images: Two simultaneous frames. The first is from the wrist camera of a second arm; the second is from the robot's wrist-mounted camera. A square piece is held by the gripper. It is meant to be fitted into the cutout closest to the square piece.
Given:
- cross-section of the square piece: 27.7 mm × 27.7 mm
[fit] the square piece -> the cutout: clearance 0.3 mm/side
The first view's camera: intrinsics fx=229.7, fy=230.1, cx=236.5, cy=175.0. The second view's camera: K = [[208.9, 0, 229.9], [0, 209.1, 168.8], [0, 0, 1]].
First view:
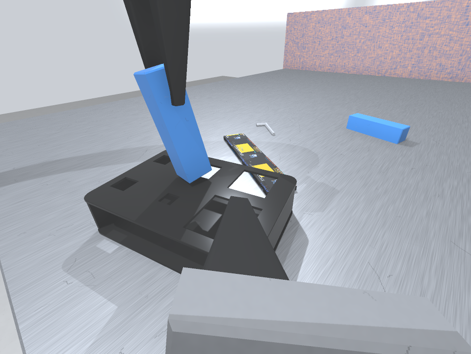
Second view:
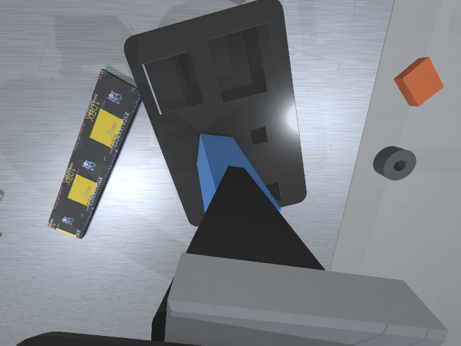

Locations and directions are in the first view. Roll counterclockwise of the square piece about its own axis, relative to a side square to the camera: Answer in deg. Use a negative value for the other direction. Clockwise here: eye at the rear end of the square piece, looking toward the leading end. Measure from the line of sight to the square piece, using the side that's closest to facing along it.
+21

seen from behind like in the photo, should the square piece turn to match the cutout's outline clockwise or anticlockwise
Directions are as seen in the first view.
anticlockwise

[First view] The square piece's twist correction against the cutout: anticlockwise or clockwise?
The twist correction is anticlockwise.

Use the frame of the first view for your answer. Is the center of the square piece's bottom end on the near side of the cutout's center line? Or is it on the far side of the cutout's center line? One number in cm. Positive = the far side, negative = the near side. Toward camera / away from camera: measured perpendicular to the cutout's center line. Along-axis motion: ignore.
-1.30

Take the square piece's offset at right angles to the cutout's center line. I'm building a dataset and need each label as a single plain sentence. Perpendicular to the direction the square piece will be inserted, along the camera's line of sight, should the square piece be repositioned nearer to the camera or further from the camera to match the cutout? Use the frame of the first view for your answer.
It should be repositioned further from the camera.

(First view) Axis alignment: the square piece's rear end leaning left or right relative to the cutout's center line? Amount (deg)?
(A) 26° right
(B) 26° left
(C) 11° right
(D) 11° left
D

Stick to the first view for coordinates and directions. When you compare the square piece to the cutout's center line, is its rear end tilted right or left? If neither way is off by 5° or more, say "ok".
left

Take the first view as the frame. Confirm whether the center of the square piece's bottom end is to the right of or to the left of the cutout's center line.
left

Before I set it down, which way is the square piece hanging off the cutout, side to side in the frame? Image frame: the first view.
Left
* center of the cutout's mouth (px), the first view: (204, 170)
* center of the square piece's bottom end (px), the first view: (194, 173)
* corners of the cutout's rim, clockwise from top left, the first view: (186, 173), (201, 162), (222, 167), (208, 178)
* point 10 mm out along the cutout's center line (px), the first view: (204, 162)
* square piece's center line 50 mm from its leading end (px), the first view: (177, 129)
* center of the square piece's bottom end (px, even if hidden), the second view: (214, 150)
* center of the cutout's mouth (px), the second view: (195, 152)
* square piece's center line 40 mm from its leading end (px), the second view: (222, 171)
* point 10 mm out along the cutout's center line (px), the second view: (194, 155)
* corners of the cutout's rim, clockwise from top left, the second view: (175, 141), (206, 133), (214, 162), (185, 170)
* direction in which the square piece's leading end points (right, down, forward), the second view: [-0.21, -0.45, 0.87]
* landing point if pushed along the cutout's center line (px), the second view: (214, 148)
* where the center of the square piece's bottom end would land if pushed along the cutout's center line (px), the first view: (195, 177)

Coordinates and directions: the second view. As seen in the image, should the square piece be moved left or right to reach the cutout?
Left

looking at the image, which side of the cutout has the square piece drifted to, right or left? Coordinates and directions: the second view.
right

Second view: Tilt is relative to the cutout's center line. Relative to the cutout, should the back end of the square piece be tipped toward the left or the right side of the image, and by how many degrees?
Toward the left side, 11 degrees
